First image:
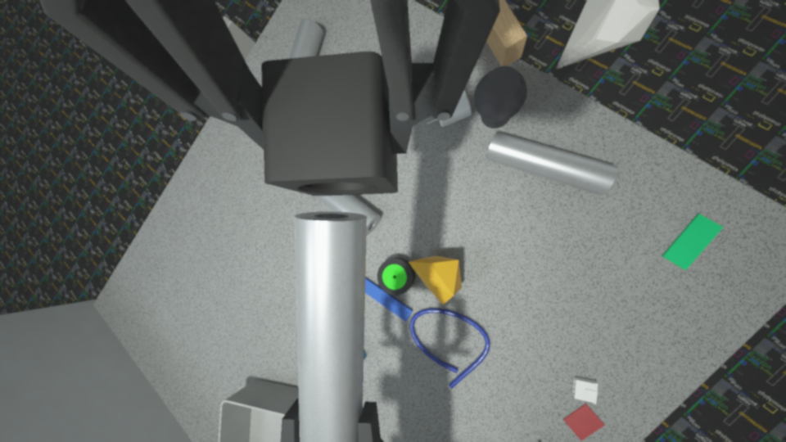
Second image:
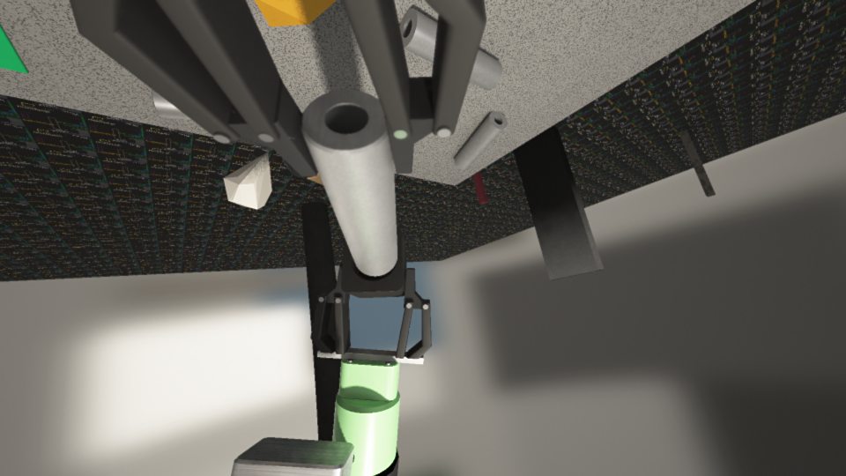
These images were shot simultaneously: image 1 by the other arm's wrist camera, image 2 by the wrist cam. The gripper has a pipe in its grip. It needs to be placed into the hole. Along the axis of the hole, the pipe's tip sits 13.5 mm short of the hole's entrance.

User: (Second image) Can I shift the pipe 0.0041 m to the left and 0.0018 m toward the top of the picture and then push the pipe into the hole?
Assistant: Not yet. Tilt the pipe's tail end 5 deg to the left and 10 deg toward the bottom of the picture, pivoting on its tip. Then make that move, and guide it straight in.
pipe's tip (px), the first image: (331, 215)
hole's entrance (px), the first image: (340, 189)
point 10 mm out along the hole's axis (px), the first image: (340, 208)
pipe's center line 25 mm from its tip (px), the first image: (331, 263)
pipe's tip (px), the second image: (376, 255)
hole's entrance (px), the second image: (374, 257)
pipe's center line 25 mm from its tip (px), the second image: (373, 242)
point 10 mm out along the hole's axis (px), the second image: (371, 254)
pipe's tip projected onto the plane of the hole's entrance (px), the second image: (378, 259)
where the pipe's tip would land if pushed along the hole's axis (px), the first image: (331, 188)
